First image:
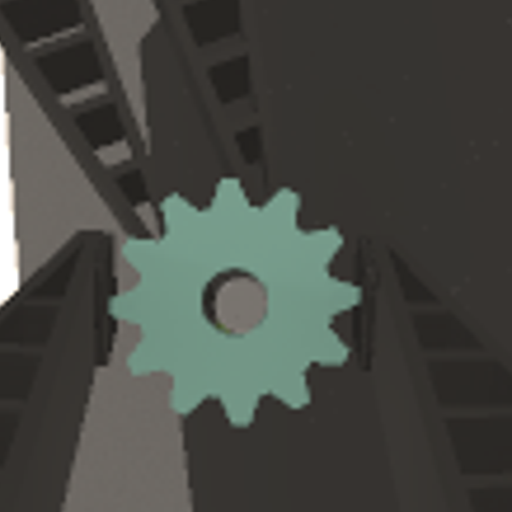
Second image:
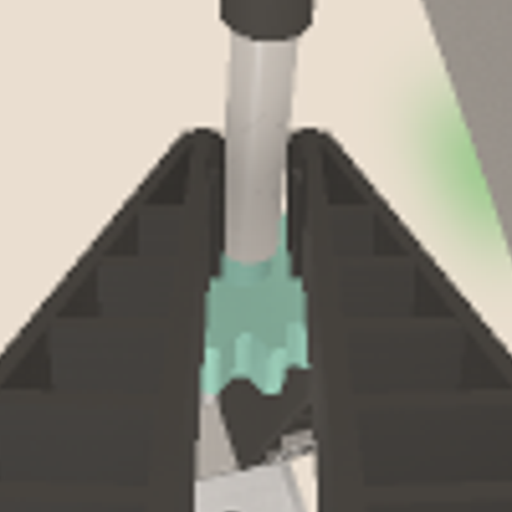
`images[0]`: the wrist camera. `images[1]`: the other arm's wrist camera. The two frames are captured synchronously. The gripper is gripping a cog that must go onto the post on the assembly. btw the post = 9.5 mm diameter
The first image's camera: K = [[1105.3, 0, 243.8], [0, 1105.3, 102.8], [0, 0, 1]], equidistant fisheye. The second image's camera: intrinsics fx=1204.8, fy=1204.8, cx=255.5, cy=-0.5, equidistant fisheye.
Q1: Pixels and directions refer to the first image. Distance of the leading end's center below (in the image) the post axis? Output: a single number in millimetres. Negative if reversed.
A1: -1
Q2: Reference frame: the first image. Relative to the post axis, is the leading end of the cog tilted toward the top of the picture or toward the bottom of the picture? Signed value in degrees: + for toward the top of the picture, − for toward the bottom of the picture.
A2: 0
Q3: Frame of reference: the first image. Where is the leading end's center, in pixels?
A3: (234, 302)
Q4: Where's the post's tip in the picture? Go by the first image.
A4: (243, 305)
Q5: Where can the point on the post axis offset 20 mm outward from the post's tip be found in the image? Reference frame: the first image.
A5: (244, 305)
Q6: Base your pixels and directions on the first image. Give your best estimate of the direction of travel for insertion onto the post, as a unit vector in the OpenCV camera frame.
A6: [-0.01, 0.18, 0.98]
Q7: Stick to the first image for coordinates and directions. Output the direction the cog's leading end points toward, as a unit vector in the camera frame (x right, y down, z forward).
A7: [-0.01, 0.18, 0.98]
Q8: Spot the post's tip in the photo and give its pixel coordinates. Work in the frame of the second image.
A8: (247, 246)
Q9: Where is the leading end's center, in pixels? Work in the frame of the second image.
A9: (239, 263)
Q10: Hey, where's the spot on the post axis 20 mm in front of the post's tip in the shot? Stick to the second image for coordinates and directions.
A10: (240, 333)
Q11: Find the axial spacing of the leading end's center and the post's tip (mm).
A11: 3 mm
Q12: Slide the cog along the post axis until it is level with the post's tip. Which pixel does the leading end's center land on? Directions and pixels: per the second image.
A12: (240, 250)
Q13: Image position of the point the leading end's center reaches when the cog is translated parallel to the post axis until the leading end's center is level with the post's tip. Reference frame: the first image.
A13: (234, 302)
